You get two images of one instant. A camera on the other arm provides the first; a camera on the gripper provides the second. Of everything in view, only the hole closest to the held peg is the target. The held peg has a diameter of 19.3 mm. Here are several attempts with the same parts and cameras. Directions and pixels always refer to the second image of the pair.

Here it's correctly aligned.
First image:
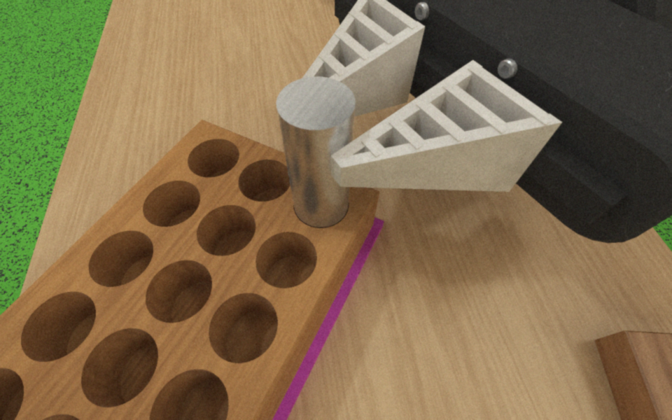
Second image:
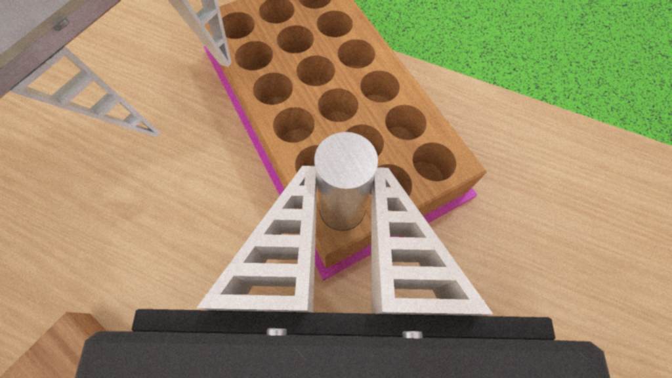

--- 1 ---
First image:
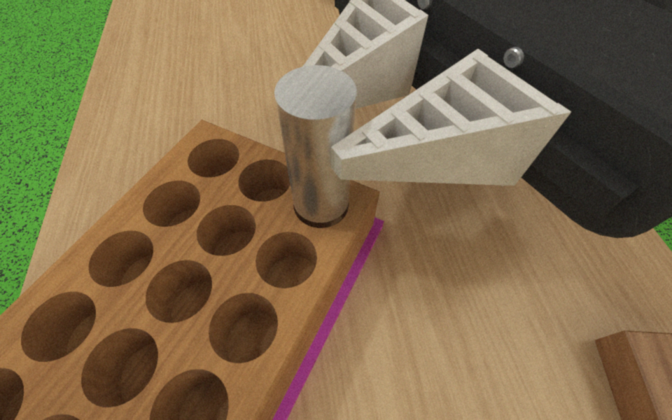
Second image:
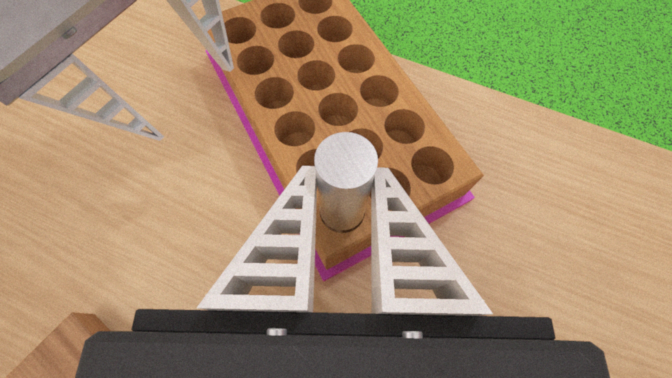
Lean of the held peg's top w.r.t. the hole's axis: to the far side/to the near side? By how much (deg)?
0°
